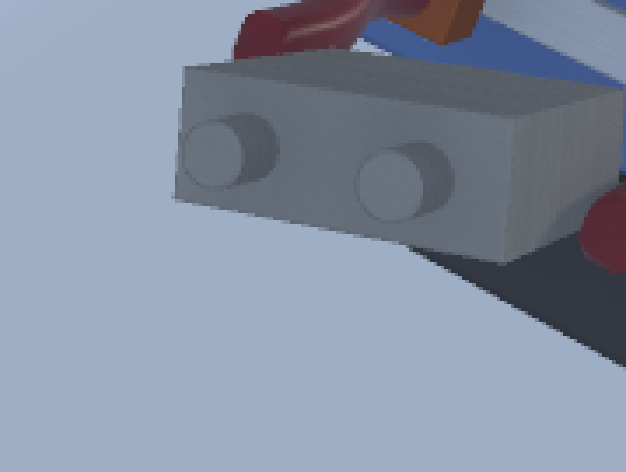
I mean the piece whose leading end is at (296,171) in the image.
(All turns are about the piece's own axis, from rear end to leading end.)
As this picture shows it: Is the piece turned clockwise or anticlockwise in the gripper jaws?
anticlockwise
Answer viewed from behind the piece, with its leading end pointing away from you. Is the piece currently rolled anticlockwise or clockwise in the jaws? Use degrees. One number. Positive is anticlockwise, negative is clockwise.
-19
